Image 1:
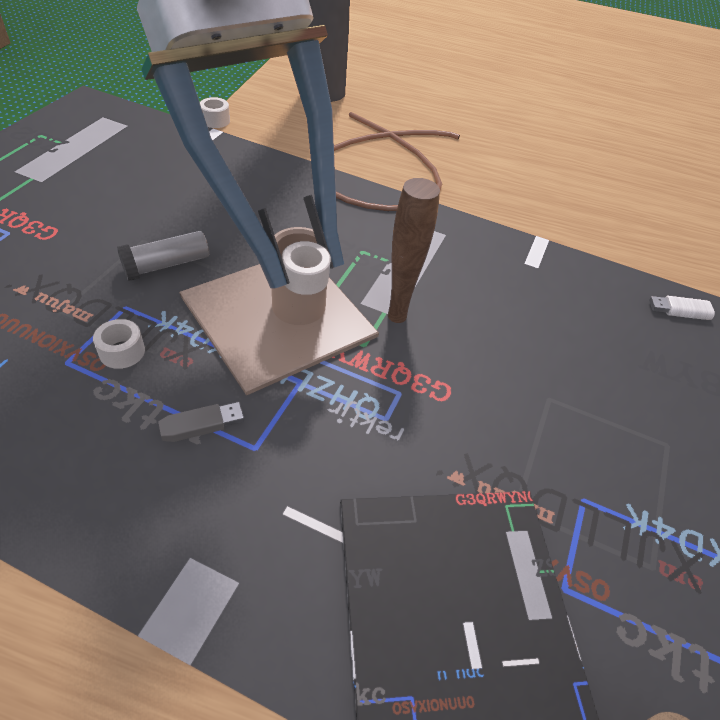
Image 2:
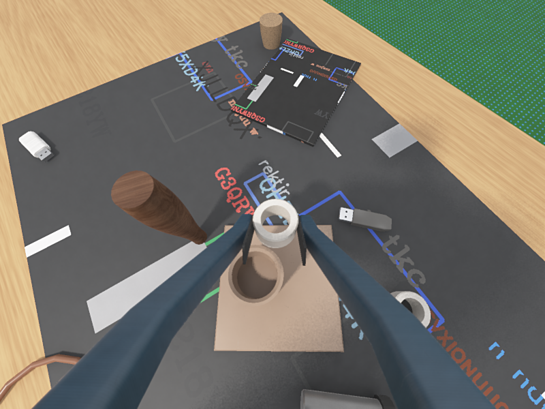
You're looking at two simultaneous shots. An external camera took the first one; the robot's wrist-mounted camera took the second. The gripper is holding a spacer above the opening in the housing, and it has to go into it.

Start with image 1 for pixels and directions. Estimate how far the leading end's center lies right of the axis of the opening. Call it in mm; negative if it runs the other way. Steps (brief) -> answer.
Leading end at [305, 277], opening at [299, 245]
Gap along the axis ≈ 2.3 mm
Pushed straight in, it lands at [305, 280]
Its miss has a component of 6.0 px right
Scale that way ≈ 1.64 px/mm
Offset = 6.0 / 1.64 = 3.7 mm
=> +3.7
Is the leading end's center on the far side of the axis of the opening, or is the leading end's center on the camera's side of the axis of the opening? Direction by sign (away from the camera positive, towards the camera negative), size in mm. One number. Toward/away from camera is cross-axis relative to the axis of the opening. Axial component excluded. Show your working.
Leading end at [305, 277], opening at [299, 245]
Gap along the axis ≈ 2.3 mm
Pushed straight in, it lands at [305, 280]
Its miss has a component of 34.9 px towards the camera
Scale that way ≈ 1.07 px/mm
Offset = 34.9 / 1.07 = 32.6 mm
=> -32.6
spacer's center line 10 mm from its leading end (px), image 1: [305, 265]
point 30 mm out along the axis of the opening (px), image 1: [300, 205]
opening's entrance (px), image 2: [254, 274]
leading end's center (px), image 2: [275, 227]
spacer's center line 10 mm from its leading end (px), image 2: [275, 222]
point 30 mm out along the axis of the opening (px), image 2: [248, 269]
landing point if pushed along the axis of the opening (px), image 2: [275, 228]
